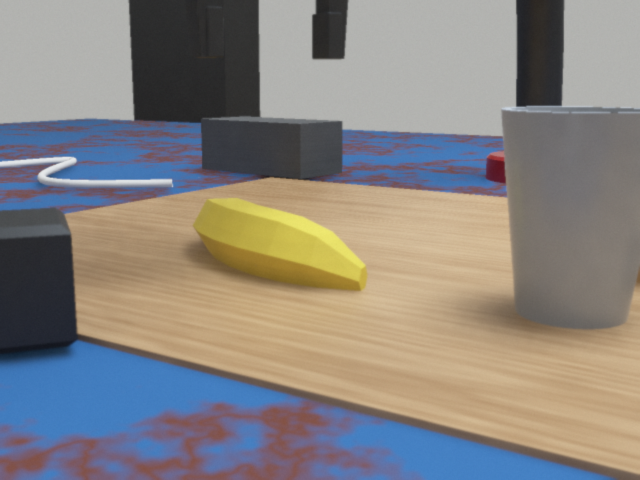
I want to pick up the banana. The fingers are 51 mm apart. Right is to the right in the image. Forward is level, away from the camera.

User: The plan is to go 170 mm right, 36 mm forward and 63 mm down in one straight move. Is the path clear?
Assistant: Yes.
